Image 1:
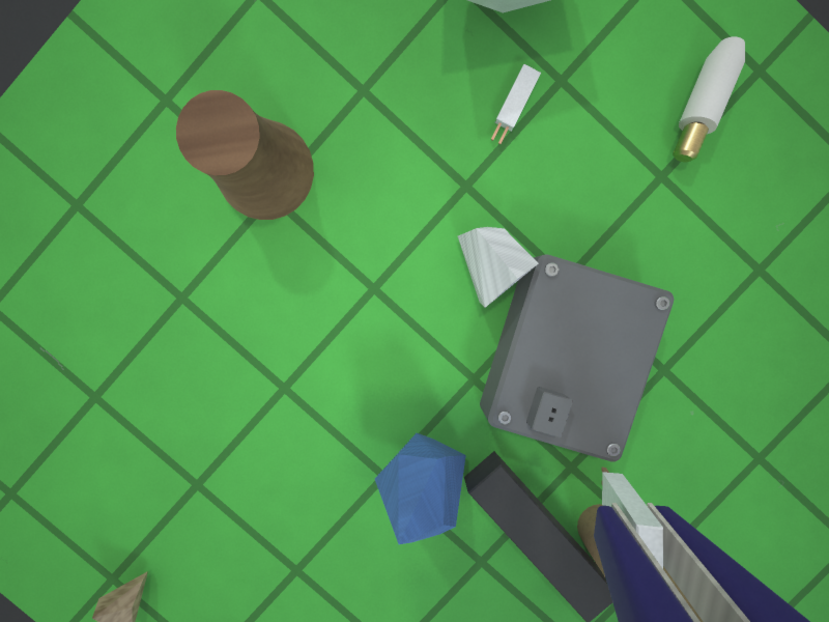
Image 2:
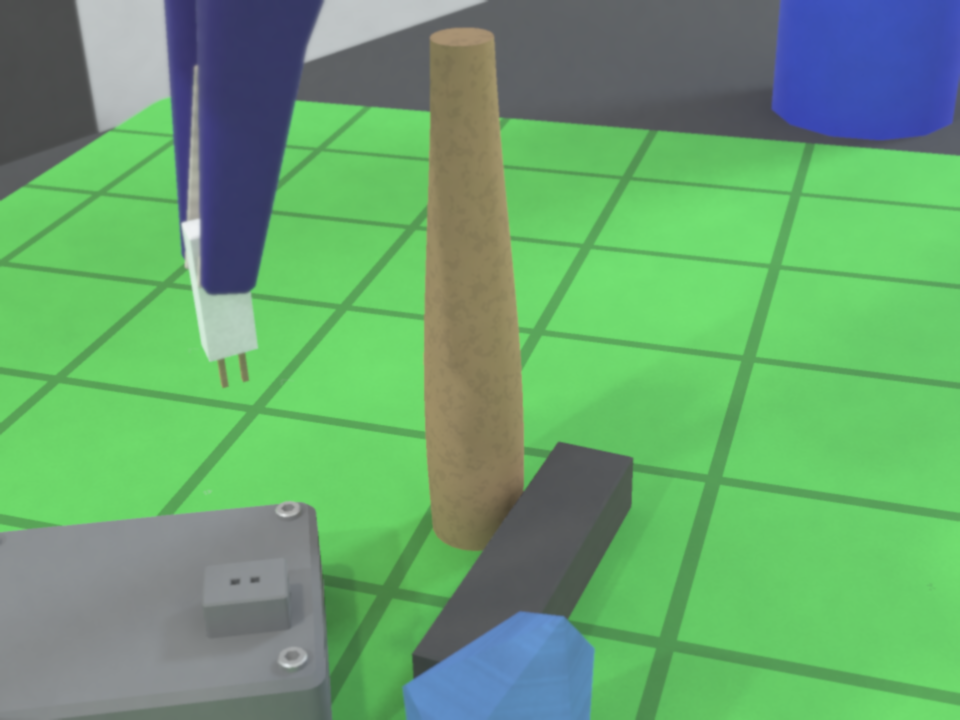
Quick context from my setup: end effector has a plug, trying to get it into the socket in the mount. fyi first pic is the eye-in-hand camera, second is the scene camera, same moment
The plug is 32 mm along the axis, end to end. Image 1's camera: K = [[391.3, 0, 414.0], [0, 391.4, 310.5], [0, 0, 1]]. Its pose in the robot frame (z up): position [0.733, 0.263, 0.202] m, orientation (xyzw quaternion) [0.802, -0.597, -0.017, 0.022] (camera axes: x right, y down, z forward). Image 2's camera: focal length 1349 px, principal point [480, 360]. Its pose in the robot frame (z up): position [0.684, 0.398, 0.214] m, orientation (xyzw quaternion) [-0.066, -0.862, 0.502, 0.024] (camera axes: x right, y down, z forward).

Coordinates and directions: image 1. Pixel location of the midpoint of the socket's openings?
[552, 415]
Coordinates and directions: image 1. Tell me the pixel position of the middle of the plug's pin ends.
[603, 475]
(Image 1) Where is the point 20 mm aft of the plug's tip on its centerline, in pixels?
[628, 514]
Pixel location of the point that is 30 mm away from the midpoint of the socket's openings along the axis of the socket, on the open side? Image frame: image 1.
[588, 448]
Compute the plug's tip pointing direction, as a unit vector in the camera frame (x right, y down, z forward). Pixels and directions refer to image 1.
[0.21, 0.00, 0.98]
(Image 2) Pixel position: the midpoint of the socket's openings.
[244, 580]
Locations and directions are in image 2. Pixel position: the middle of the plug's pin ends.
[235, 382]
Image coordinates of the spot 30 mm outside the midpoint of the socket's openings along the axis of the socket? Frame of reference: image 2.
[225, 440]
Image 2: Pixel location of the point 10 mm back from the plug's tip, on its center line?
[228, 337]
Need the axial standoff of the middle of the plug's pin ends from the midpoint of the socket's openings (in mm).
41
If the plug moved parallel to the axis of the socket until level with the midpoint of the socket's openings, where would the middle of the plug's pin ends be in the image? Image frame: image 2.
[261, 579]
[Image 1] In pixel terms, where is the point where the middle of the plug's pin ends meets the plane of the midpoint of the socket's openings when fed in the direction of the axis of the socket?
[549, 422]
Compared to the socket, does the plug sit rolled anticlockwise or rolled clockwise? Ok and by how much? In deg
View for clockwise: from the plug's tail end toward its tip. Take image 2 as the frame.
17 degrees anticlockwise
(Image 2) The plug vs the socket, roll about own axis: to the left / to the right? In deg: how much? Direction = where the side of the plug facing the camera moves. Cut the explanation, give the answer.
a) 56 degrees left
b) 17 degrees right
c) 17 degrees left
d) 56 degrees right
b
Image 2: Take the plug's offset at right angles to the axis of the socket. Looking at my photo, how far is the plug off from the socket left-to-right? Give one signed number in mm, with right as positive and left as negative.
+3 mm
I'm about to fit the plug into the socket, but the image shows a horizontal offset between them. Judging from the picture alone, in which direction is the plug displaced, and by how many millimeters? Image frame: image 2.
Right, 3 mm.
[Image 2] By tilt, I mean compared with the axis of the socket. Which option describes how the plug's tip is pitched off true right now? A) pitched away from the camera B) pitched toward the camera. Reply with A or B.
A
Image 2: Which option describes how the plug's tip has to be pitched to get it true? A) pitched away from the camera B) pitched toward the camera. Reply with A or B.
B
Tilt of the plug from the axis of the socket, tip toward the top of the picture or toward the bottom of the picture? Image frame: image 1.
Down
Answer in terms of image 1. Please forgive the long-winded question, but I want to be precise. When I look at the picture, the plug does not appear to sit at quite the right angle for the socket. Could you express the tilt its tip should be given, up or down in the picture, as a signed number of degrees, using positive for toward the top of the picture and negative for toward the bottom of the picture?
+3°
